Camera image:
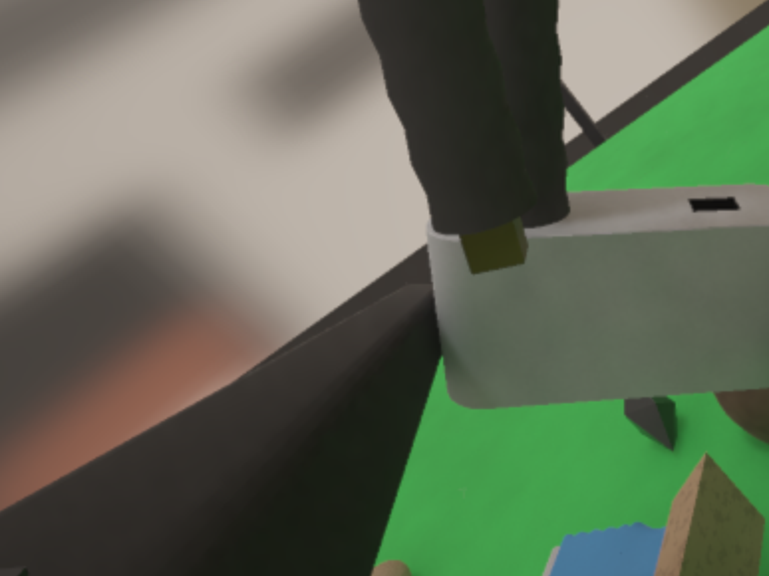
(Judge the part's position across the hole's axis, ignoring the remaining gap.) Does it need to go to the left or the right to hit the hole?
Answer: right

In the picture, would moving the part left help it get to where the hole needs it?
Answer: No

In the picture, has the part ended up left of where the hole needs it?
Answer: Yes

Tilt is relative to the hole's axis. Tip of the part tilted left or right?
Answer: Right

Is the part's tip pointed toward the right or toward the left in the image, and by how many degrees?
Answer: Toward the right, 10°

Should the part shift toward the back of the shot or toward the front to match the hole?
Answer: Toward the back

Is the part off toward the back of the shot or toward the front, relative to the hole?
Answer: Toward the front

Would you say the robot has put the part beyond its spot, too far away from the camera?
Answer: No
